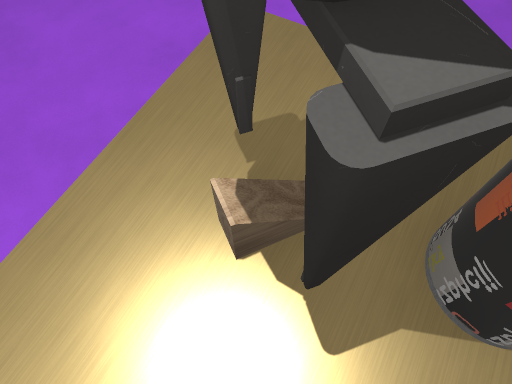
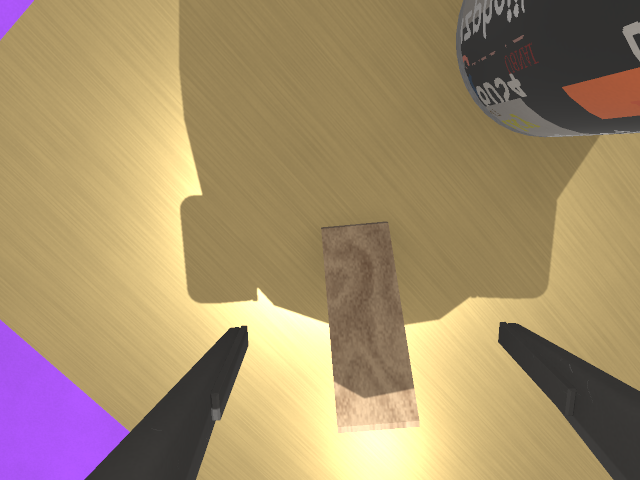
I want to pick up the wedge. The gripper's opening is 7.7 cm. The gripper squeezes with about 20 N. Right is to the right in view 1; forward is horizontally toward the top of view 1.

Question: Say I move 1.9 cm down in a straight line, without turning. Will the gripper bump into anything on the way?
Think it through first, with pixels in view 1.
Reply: Path of the gripper's tip: (274, 196) to (272, 215)
Height above the table: 2.9 cm to 1.0 cm
Nothing is in the way.
Answer: No.
